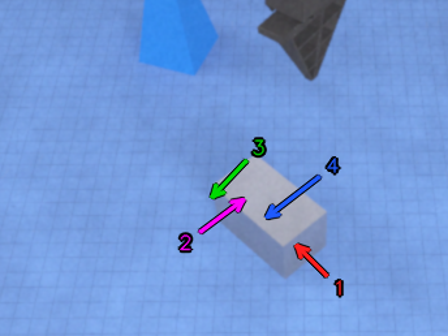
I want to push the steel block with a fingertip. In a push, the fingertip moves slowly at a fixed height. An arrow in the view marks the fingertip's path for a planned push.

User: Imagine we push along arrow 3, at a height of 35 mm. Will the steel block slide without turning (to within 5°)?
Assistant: No.
